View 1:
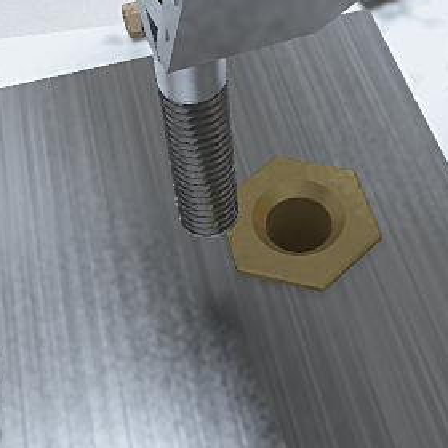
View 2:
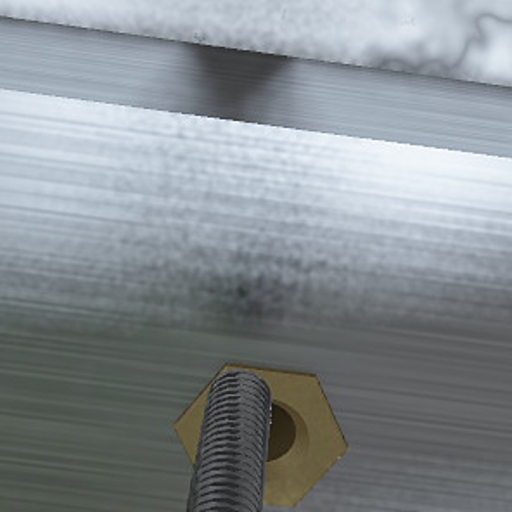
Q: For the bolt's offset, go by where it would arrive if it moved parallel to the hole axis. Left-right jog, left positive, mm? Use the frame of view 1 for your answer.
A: -12.0 mm
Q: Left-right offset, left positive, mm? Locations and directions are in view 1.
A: 12.0 mm
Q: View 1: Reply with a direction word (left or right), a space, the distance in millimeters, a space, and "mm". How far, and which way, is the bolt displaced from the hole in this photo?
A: left 12.0 mm
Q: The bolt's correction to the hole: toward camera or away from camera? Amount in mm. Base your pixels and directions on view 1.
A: Away from camera, 6.0 mm.
